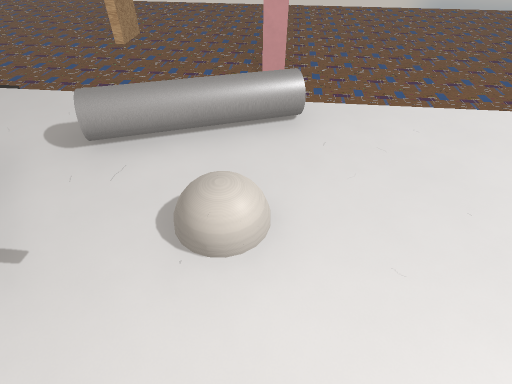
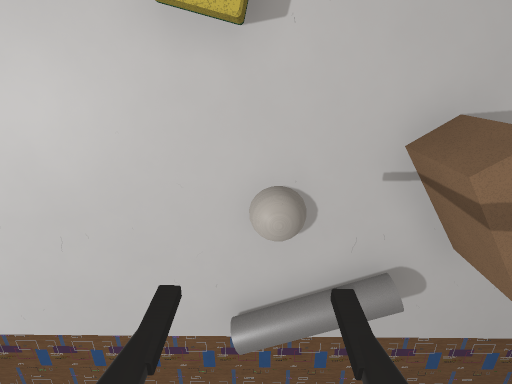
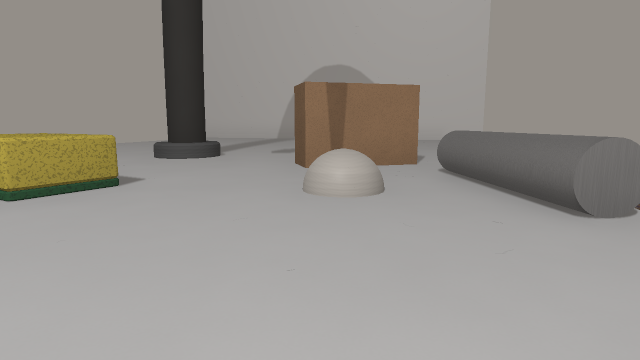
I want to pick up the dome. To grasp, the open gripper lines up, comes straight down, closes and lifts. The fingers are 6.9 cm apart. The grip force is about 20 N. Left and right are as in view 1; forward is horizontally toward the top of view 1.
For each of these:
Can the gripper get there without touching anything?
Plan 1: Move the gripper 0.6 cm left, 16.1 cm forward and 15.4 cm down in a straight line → No
